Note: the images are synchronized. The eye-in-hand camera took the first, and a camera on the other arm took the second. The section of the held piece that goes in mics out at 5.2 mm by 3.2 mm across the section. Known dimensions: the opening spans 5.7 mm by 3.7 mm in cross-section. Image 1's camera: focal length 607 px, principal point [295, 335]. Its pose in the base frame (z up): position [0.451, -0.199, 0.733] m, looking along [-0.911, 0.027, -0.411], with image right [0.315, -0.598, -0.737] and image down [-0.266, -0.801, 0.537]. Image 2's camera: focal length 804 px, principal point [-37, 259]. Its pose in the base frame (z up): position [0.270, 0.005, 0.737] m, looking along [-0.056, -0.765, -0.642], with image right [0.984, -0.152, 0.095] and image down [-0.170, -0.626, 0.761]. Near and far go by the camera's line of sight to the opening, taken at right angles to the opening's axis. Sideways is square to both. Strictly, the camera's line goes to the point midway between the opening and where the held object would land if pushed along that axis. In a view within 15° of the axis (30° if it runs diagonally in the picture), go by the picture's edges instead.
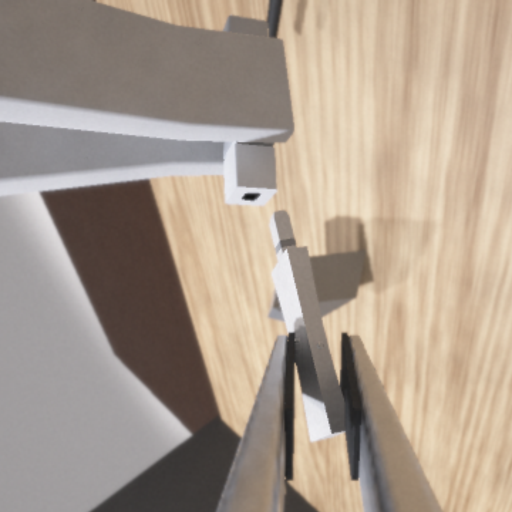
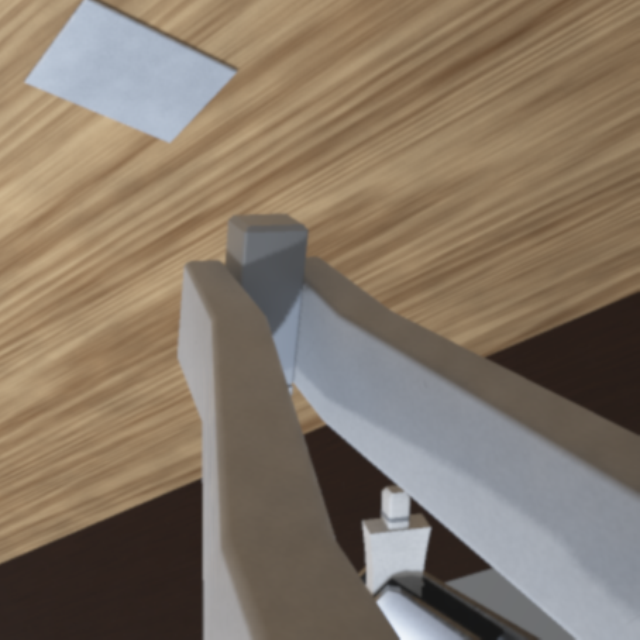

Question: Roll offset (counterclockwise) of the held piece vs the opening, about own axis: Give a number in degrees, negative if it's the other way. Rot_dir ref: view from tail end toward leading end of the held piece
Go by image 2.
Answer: 3
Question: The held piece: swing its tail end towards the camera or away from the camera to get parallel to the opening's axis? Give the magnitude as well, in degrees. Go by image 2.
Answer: 11 deg towards
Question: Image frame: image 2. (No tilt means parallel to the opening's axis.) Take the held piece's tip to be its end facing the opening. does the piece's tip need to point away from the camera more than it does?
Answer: yes
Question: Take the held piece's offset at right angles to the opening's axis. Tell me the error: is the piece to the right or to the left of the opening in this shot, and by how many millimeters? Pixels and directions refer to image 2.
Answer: To the right, 30 millimeters
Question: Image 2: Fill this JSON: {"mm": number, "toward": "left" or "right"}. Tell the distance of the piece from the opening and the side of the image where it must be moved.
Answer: {"mm": 30, "toward": "left"}
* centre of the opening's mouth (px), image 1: [250, 196]
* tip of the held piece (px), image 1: [277, 214]
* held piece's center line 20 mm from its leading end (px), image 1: [300, 307]
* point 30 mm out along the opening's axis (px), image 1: [256, 312]
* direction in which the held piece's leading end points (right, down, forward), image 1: [-0.23, -0.95, 0.21]
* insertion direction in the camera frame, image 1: [-0.06, -0.99, 0.11]
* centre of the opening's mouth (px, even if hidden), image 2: [250, 423]
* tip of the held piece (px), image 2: [397, 489]
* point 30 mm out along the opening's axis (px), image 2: [240, 541]
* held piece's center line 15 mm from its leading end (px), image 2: [395, 540]
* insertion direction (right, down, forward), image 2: [-0.03, -0.95, -0.30]
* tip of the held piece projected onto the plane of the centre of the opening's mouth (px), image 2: [406, 427]
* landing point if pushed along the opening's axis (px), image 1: [273, 143]
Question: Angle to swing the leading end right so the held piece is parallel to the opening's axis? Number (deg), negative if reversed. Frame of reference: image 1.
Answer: 10
